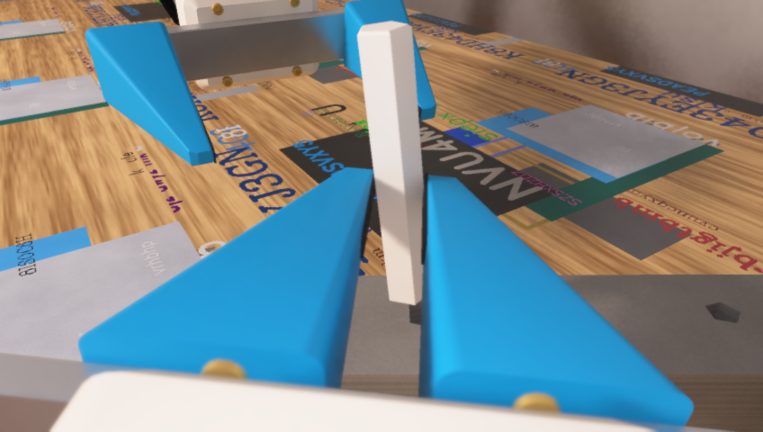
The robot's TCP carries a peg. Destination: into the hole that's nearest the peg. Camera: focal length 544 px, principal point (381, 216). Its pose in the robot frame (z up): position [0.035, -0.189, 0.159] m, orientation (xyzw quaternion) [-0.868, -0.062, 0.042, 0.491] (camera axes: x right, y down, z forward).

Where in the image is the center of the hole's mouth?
(428, 313)

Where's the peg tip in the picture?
(408, 293)

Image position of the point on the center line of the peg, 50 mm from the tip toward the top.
(391, 124)

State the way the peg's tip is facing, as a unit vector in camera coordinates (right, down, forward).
[0.10, 0.86, 0.50]

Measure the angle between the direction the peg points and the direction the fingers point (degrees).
91°

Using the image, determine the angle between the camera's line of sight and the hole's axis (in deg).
49°

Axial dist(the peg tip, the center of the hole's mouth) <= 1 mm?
no

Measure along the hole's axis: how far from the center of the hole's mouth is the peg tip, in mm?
15 mm

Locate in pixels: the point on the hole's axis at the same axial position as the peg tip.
(430, 272)

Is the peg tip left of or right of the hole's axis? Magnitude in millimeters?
left, 6 mm

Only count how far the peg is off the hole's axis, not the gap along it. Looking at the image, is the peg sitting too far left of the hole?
Yes

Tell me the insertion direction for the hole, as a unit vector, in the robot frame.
[0.00, 0.00, -1.00]

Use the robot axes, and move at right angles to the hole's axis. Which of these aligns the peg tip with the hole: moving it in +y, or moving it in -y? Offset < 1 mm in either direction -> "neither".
+y

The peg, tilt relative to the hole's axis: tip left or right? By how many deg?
right, 5°

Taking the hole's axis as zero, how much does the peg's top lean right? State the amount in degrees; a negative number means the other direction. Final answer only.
-5

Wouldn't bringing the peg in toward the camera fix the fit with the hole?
No

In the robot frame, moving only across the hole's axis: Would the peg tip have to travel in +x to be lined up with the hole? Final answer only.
yes

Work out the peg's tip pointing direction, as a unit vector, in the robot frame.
[0.09, 0.00, -1.00]

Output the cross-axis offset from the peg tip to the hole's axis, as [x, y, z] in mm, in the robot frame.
[5.3, 10.3, 0.0]

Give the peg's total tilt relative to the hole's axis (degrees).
5°
